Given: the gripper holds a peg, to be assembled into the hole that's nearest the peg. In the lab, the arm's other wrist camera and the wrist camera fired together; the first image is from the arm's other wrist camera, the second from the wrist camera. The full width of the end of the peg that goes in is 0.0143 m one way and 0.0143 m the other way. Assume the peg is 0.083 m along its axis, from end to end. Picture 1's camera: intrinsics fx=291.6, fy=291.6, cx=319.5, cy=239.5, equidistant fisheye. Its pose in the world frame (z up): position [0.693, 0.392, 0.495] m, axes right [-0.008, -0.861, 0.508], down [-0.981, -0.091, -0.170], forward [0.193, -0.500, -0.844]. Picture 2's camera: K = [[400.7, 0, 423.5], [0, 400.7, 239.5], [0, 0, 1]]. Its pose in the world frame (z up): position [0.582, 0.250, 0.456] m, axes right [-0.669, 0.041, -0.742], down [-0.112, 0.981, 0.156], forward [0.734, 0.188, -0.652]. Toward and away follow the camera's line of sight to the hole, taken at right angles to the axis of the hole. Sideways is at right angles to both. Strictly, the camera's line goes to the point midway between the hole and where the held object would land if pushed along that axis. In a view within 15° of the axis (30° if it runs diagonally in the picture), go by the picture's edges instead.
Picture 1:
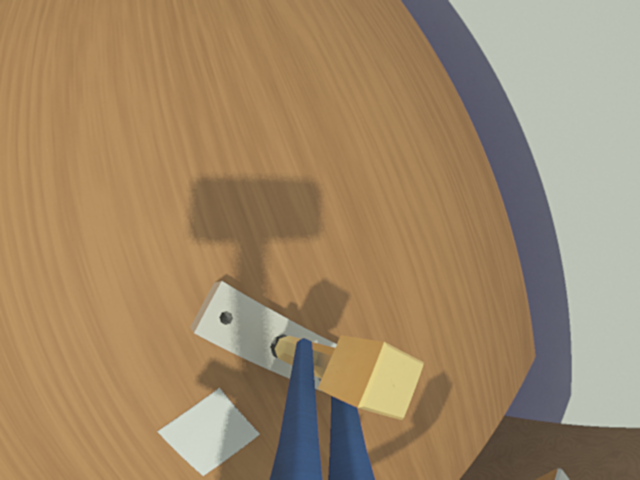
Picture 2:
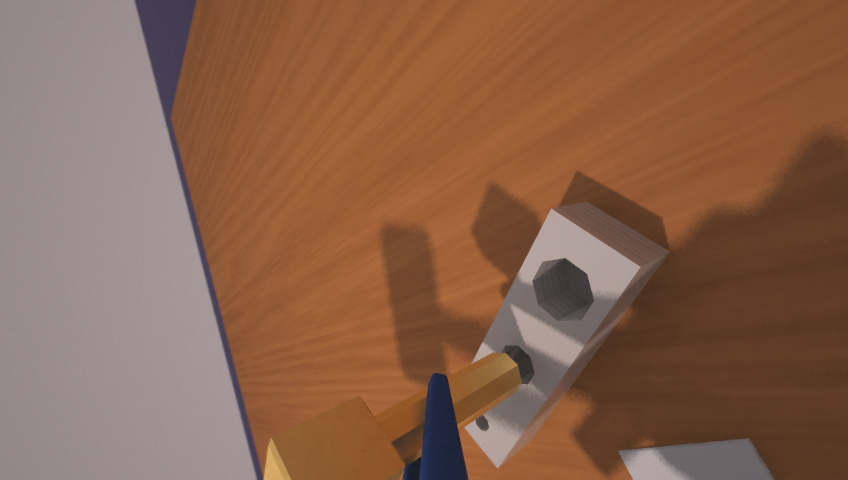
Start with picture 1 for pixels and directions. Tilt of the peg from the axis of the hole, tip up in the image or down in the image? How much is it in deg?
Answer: 0°
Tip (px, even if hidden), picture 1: (287, 349)
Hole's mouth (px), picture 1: (282, 347)
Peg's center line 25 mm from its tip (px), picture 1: (309, 356)
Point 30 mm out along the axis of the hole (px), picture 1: (307, 356)
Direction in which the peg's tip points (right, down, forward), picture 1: [-0.51, 0.17, 0.84]
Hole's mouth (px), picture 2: (516, 364)
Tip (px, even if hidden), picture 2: (504, 371)
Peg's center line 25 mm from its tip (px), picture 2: (457, 400)
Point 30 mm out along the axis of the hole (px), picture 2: (461, 397)
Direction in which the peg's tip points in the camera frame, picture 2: [0.74, -0.16, 0.65]
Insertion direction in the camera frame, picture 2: [0.74, -0.16, 0.65]
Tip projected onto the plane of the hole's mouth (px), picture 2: (516, 364)
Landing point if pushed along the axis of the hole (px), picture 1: (282, 347)

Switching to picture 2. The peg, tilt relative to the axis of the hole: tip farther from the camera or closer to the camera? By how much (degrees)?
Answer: 0°
